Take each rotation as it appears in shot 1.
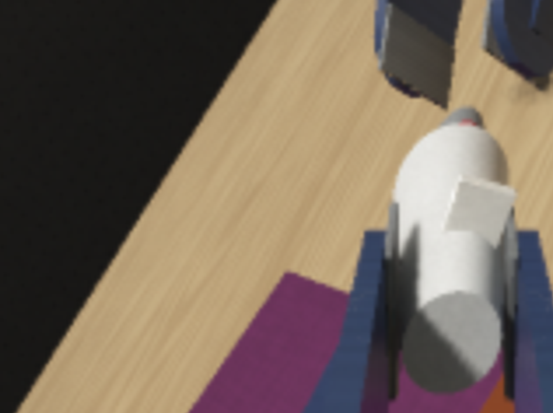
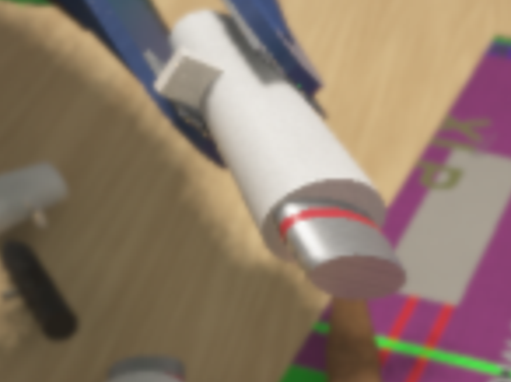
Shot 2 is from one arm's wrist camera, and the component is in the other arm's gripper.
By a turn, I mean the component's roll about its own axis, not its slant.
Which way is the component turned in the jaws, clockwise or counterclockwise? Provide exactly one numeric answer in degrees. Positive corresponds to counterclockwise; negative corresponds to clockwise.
-17.4
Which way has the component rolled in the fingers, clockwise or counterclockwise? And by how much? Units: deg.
17.4° clockwise
